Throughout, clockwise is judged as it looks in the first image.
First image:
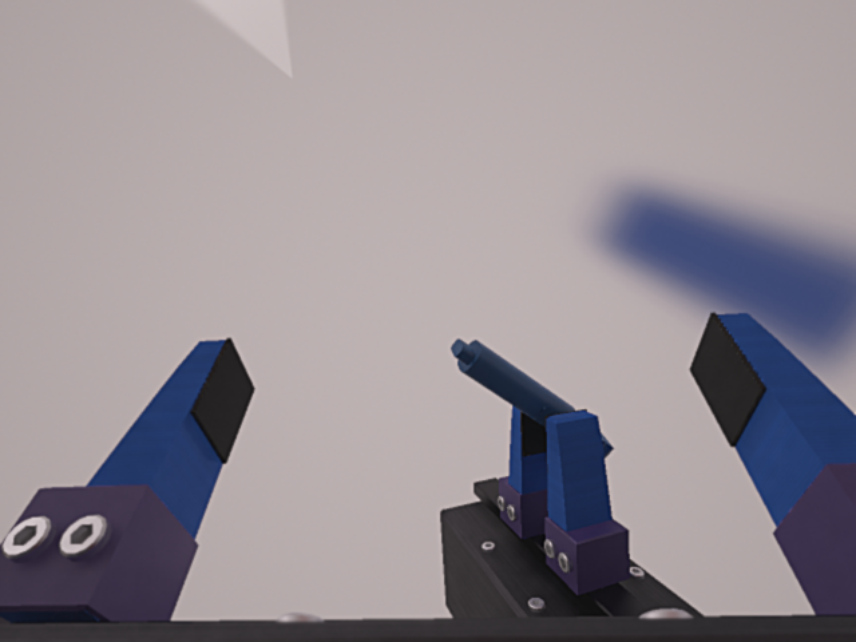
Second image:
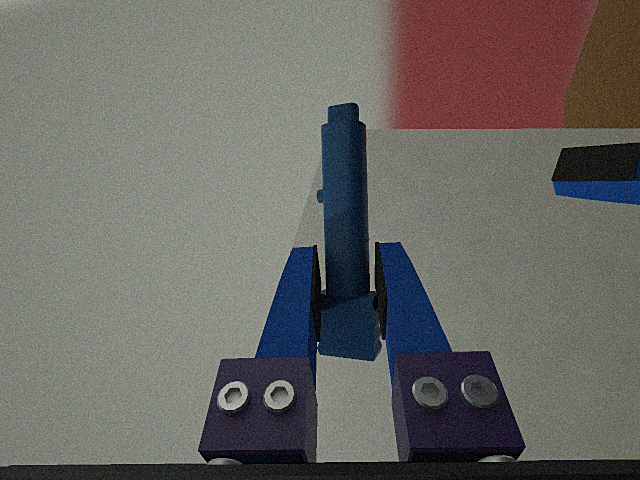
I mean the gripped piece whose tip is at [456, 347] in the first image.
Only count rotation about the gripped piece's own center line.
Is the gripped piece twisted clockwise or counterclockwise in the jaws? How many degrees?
clockwise, 19 deg
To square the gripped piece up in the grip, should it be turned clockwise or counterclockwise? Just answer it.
counterclockwise
